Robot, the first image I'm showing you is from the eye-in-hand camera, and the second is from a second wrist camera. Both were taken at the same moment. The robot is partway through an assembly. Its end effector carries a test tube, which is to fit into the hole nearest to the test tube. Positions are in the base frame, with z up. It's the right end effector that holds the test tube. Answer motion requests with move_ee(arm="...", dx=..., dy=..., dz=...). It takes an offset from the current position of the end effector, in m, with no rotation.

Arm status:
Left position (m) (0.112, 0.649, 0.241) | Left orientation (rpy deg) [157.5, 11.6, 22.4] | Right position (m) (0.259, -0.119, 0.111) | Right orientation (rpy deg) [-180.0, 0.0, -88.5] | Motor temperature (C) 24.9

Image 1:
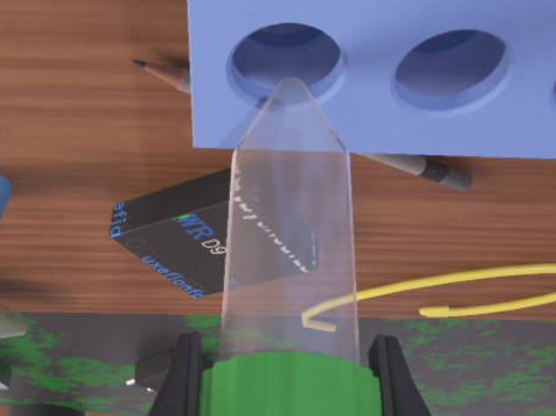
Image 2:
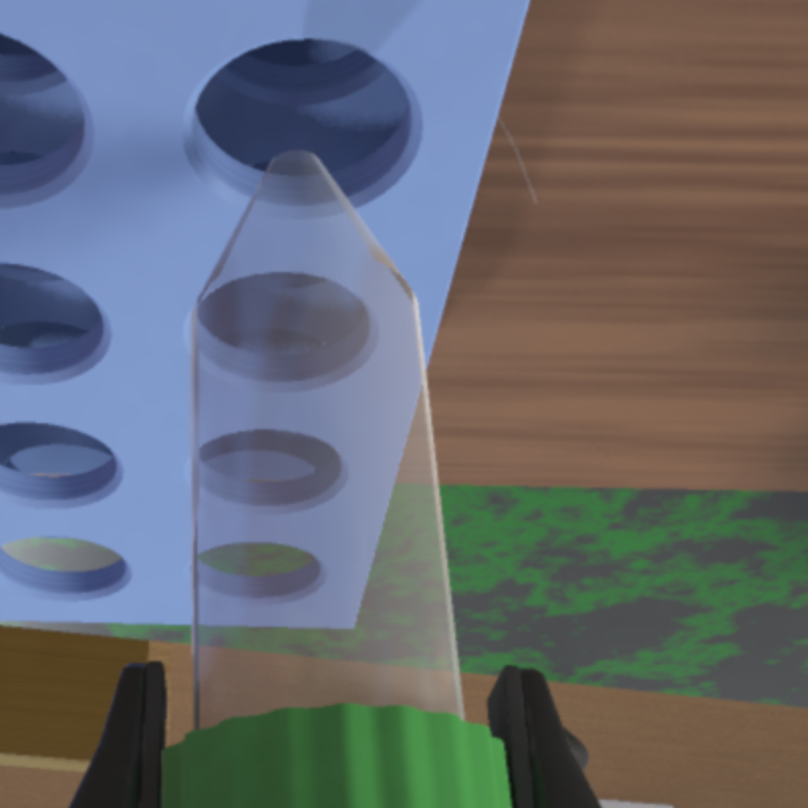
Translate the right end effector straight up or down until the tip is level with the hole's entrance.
move_ee(arm="right", dx=0.000, dy=0.000, dz=-0.005)

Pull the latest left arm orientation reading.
[157.5, 11.6, 22.4]
